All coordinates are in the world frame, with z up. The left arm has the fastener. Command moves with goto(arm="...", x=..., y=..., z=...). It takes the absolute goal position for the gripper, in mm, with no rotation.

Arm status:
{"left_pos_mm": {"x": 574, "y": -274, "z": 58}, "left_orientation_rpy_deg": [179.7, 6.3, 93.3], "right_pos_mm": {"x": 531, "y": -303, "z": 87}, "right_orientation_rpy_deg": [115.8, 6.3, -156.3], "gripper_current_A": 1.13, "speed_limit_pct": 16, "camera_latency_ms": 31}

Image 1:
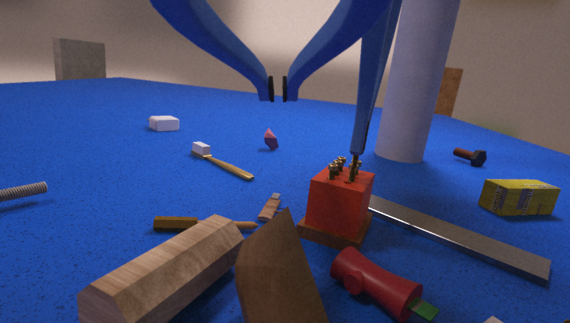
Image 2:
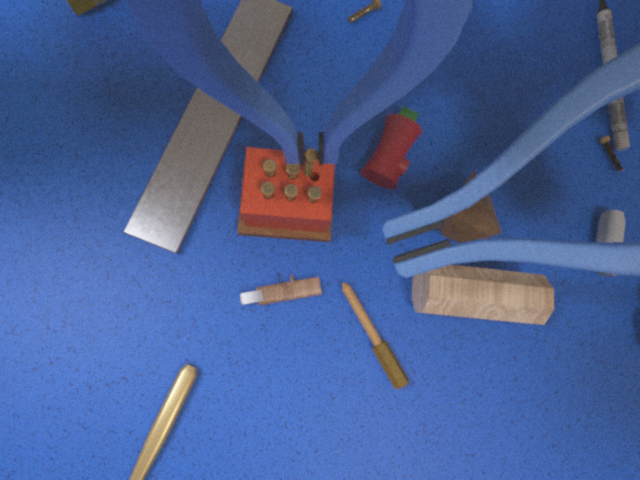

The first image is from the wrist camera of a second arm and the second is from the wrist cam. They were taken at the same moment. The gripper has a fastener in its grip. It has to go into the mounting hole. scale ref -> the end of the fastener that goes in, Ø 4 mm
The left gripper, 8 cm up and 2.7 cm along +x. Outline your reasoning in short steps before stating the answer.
Now at {"x": 574, "y": -274, "z": 58}
Move by {"x": 27, "y": 0, "z": 80}
x: 574 + 27 = 601
y: -274 + 0 = -274
z: 58 + 80 = 138
Answer: goto(arm="left", x=601, y=-274, z=138)
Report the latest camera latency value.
31 ms
